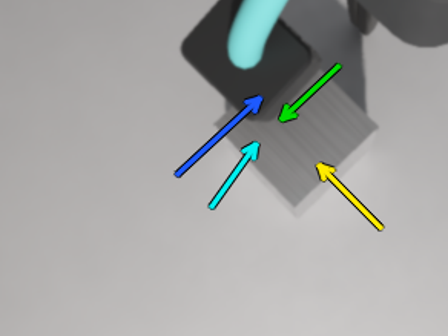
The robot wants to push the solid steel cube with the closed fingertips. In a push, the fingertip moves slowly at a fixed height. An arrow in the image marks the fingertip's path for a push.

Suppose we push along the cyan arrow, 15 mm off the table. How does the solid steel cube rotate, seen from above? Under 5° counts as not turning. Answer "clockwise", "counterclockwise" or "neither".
clockwise
